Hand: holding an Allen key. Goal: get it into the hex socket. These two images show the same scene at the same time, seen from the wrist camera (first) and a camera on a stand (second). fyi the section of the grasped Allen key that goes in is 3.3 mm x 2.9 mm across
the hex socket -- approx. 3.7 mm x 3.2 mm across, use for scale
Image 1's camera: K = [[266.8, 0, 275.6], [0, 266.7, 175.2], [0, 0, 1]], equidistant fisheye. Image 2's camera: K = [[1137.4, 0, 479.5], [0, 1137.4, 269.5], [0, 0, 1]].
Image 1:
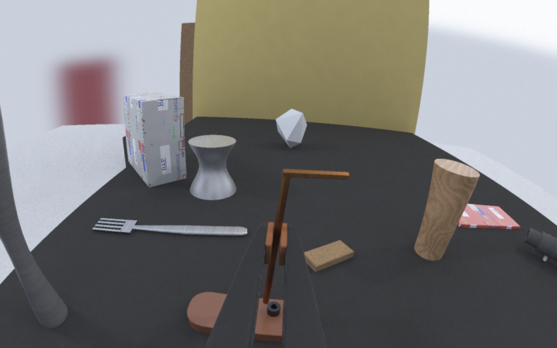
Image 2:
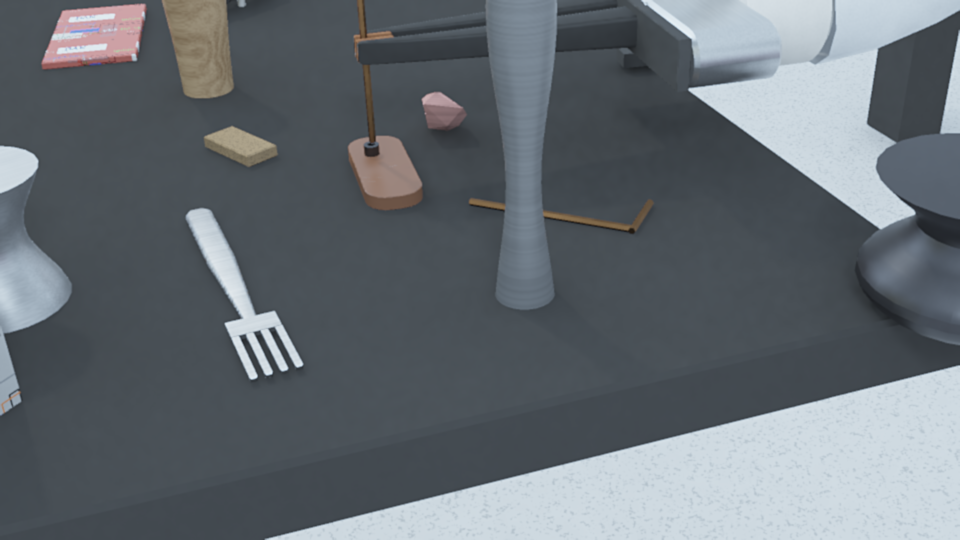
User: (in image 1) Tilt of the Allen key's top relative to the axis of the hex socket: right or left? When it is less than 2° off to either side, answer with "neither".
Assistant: right

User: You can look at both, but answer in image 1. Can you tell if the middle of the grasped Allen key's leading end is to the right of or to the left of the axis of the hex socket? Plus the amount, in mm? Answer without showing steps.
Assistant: left, 4 mm

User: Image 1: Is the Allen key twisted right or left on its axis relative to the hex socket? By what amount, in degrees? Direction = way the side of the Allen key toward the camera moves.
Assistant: Can't tell exactly from this view: somewhere between 4.0° right and 42.0° right. A closer look or another angle would help.
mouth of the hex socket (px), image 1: [273, 306]
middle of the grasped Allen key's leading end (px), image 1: [265, 302]
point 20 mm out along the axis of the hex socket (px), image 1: [276, 280]
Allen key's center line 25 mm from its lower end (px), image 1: [271, 268]
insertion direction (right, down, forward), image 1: [-0.07, 0.92, 0.38]
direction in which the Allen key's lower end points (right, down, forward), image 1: [-0.13, 0.91, 0.39]
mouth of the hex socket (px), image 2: [371, 144]
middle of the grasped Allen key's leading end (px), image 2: [372, 141]
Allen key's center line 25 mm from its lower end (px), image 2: [368, 89]
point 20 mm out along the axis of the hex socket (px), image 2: [367, 104]
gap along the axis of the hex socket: 3 mm
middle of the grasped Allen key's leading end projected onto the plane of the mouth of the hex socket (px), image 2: [373, 148]
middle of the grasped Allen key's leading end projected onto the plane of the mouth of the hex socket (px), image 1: [265, 305]

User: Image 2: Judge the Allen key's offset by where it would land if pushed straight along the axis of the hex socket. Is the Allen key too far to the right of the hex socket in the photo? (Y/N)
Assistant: Y
